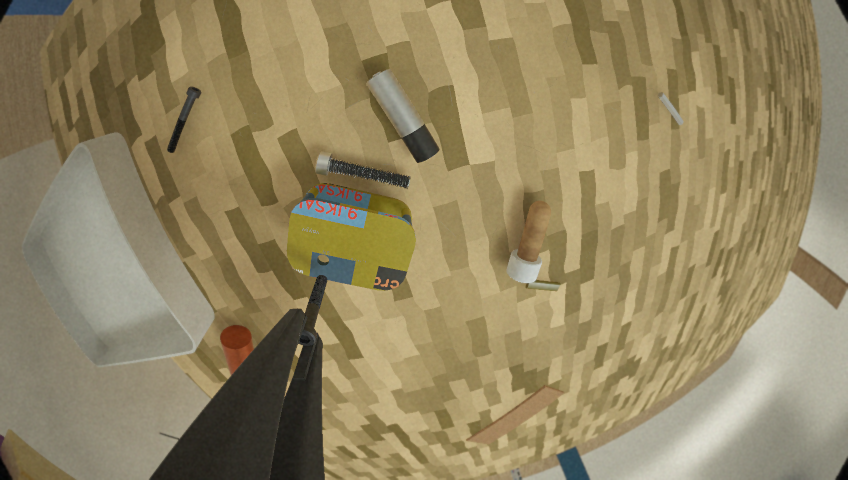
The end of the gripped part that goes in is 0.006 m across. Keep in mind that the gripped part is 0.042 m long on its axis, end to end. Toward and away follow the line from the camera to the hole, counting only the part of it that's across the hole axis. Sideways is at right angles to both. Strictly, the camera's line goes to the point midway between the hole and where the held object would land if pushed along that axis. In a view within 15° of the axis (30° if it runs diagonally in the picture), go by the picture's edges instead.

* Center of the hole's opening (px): (322,260)
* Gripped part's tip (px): (322,279)
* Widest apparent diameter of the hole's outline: 12 px
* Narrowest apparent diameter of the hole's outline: 11 px
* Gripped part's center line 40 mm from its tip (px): (305,334)
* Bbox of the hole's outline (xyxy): [316, 254, 329, 265]
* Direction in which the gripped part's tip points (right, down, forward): [-0.11, -0.45, 0.89]
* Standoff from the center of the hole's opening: 0.74 cm
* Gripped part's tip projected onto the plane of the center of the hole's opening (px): (324,271)
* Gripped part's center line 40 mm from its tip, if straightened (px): (304,334)
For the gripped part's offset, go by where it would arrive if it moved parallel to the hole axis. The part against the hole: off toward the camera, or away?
away
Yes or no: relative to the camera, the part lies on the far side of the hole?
Yes
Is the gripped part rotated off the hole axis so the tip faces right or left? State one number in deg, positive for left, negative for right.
0
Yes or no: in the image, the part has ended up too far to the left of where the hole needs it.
No
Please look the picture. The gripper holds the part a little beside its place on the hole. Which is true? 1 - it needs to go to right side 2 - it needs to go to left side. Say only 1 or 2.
2
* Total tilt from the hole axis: 0°
